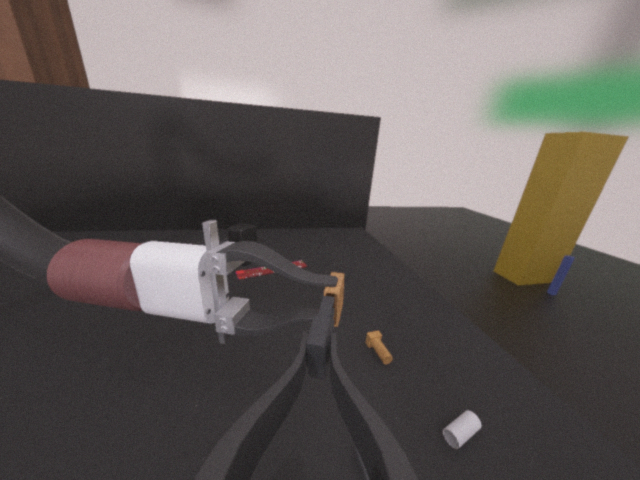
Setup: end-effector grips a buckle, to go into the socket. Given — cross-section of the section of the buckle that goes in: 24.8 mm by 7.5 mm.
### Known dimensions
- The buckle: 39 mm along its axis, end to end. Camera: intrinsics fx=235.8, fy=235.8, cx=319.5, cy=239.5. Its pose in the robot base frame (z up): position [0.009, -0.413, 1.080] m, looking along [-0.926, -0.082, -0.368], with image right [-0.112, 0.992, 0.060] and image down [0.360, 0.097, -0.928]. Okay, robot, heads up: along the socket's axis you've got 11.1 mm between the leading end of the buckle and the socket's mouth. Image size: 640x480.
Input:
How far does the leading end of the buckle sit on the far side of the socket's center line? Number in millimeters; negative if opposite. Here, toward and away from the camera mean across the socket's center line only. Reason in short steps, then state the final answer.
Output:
Tip at (329, 309), socket at (331, 309)
Gap along the axis ≈ 11.1 mm
Pushed straight in, it lands at (331, 300)
Its miss has a component of 8.4 px towards the camera
Scale that way ≈ 1.19 px/mm
Offset = 8.4 / 1.19 = 7.1 mm
Answer: -7.1

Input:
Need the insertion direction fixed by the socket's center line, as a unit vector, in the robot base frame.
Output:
[-0.99, 0.10, -0.06]

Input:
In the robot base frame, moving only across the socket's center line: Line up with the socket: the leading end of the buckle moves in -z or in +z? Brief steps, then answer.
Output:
Move right ≈ 1.3 mm, along [0.11, 0.98, -0.16]
Move away from the camera ≈ 7.0 mm, along [0.04, -0.16, -0.99]
z: 1.3 × -0.16 + 7.0 × -0.99 = -7.1 mm
Answer: -z

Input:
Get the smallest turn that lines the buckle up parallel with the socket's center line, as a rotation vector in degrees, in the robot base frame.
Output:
[-1, -10, 0]

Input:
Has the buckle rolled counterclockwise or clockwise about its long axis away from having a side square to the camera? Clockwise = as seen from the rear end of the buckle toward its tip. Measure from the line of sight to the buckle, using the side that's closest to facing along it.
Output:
counterclockwise

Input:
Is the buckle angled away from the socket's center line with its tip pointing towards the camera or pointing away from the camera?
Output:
towards

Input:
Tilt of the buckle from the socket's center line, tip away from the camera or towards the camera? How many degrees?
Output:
9° towards

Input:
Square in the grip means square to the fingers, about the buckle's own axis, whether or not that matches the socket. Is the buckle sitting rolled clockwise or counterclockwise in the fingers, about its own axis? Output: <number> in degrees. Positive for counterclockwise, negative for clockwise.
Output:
2
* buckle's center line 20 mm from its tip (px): (323, 333)
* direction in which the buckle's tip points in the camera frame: [0.21, -0.45, 0.87]
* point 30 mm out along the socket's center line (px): (322, 337)
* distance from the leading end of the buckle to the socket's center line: 7.1 mm
